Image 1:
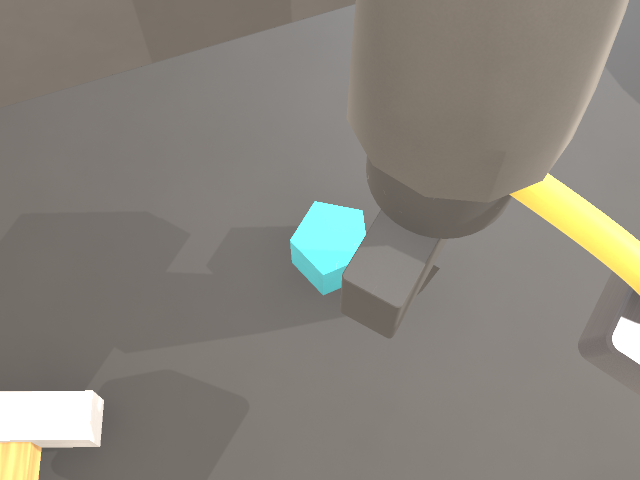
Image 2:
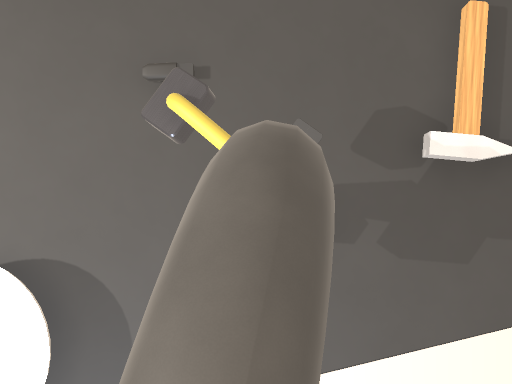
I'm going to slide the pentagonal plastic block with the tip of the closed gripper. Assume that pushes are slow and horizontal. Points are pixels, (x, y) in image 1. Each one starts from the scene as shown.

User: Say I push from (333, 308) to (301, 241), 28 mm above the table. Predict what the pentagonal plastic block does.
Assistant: It slides, and turns clockwise by about 50° (seen from above).

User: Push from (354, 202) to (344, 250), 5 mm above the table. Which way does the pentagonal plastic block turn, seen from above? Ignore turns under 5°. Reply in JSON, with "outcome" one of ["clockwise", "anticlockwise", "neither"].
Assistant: {"outcome": "clockwise"}

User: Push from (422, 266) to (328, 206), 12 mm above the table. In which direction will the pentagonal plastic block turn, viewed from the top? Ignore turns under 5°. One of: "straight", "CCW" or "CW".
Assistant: CCW

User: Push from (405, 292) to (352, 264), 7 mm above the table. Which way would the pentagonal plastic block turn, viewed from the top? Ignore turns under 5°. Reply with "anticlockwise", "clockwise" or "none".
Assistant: none

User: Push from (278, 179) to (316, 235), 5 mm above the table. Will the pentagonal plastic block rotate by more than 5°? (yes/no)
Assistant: no

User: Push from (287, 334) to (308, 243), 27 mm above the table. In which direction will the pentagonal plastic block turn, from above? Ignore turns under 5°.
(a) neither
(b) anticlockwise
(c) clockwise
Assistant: c

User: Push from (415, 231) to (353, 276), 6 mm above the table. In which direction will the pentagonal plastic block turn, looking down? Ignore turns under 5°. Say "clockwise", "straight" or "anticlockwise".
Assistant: clockwise

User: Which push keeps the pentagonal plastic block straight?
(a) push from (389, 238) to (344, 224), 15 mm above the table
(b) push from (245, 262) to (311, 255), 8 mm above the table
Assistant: (b)
